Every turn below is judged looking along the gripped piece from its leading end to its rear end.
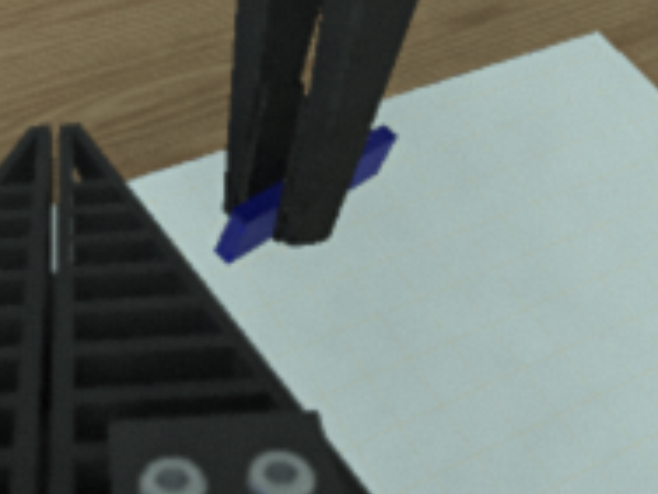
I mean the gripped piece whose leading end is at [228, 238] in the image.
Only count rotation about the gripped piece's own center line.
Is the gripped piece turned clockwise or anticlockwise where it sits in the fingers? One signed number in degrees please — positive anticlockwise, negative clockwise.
-24
